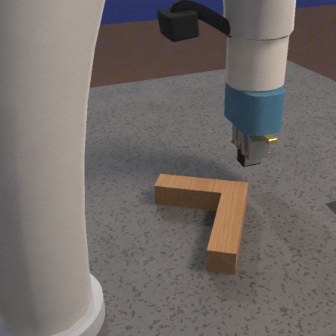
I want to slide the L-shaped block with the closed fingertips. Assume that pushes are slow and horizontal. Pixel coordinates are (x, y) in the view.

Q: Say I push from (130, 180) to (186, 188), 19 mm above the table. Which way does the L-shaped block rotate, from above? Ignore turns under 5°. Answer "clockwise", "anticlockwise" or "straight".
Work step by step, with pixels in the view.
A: In the view, it goes mostly right.
The center of mass is at (213, 210). Projected to the push's height, it's at (213, 205).
The push's line passes above the center of mass.
Pushing right, above the center of mass, turns it clockwise.
Answer: clockwise
